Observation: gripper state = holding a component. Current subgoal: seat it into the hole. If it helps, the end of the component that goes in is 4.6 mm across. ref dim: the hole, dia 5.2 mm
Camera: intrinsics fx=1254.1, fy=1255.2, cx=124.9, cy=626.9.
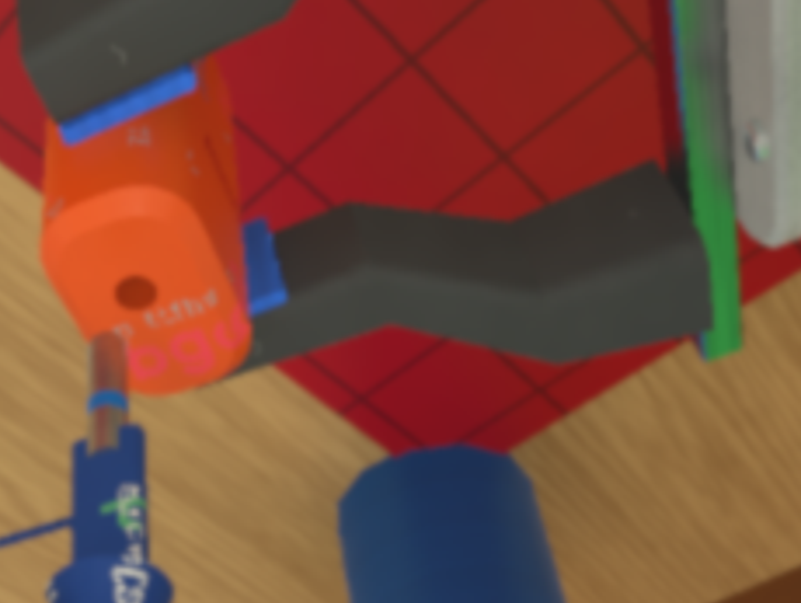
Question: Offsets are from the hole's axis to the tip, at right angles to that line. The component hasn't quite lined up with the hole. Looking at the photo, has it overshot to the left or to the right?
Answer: It has overshot to the left.
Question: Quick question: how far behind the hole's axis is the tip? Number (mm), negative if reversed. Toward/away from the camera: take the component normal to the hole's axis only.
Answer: -1
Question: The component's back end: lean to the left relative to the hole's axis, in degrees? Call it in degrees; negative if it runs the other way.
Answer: -1
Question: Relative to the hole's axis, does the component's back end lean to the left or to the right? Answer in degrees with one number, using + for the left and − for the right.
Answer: -1
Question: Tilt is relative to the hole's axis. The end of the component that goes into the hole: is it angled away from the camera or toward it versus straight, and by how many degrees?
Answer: Toward the camera, 2°
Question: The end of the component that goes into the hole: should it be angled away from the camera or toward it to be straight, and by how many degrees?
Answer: Away from the camera, 2°
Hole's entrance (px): [135, 293]
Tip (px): [107, 343]
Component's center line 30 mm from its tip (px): [109, 553]
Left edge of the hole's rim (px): [113, 293]
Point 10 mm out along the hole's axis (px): [136, 351]
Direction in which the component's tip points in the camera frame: [-0.02, -0.83, 0.56]
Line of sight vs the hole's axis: 39 degrees
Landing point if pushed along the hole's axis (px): [107, 289]
